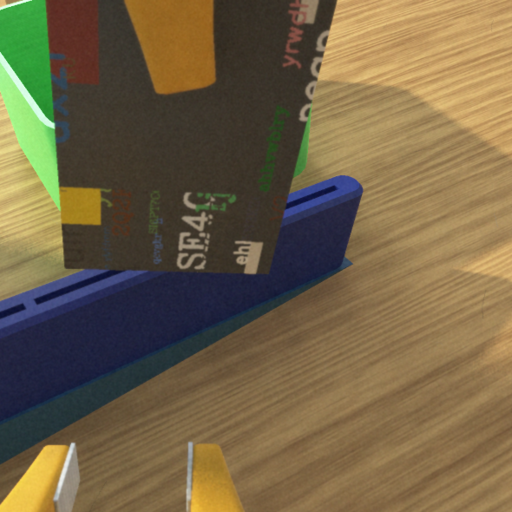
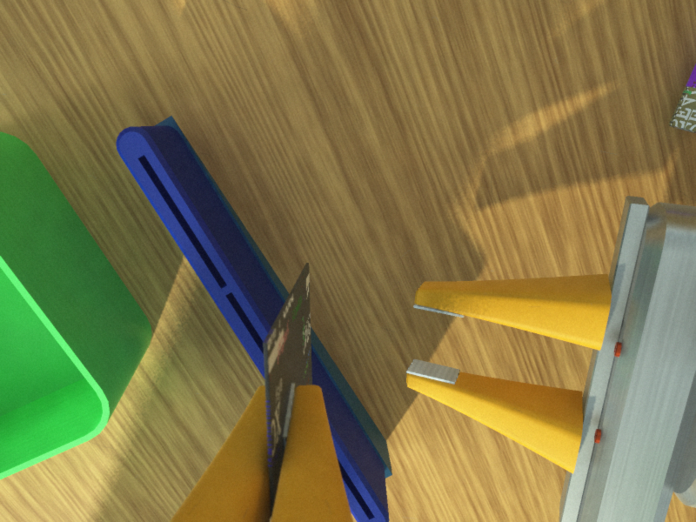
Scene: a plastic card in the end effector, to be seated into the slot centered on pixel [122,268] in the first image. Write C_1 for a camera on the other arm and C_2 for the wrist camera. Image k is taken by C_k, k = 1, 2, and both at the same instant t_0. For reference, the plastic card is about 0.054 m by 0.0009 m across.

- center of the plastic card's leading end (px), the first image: [168, 270]
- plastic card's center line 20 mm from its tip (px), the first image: [174, 208]
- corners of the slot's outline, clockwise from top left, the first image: [33, 299], [197, 236], [202, 241], [37, 305]
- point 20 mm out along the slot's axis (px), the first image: [118, 215]
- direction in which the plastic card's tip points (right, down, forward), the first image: [-0.11, 0.70, 0.70]
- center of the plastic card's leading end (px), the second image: [309, 336]
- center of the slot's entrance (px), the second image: [266, 353]
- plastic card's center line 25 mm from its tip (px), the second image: [302, 361]
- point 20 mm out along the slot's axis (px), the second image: [258, 375]
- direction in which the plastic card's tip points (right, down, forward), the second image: [0.02, -0.18, 0.98]
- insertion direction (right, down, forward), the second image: [-0.01, -0.25, 0.97]
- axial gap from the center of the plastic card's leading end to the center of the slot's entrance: 15.8 mm
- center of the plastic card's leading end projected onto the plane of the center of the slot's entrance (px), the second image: [312, 321]
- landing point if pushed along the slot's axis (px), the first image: [168, 311]
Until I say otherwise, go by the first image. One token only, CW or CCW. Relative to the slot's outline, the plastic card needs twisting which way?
CCW
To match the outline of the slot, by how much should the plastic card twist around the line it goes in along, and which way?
Anticlockwise, 28°.
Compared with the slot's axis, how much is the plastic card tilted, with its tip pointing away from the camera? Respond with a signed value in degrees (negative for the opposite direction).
-1
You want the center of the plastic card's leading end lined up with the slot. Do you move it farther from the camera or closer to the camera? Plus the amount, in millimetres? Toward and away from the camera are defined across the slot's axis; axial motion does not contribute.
18.6 mm farther
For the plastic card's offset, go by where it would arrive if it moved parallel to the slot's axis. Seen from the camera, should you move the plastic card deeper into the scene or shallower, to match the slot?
Deeper
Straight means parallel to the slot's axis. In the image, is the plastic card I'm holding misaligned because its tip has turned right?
No
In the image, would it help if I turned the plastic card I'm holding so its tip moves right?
Yes
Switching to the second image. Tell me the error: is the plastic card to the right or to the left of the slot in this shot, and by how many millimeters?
To the right, 13.9 millimeters
